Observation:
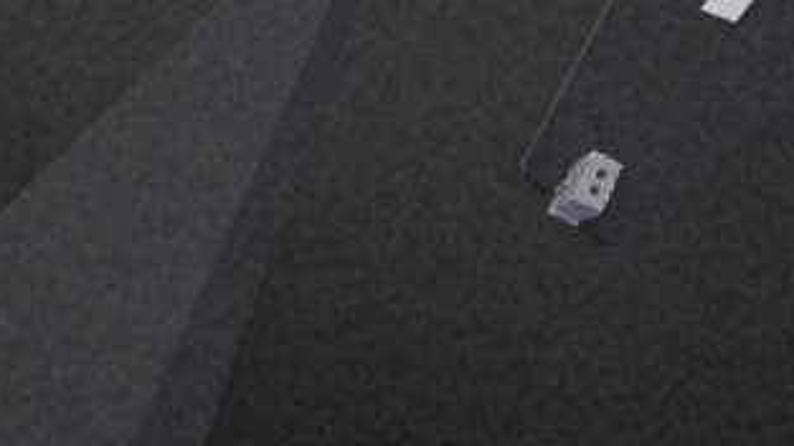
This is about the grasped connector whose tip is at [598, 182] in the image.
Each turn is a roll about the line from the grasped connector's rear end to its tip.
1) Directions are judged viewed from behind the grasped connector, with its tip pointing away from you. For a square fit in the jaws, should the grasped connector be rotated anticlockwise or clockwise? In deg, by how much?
anticlockwise, 15°
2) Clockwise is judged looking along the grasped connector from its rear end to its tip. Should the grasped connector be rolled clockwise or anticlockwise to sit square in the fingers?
anticlockwise
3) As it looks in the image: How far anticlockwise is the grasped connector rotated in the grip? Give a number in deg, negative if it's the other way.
15
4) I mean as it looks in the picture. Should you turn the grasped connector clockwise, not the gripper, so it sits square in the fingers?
yes
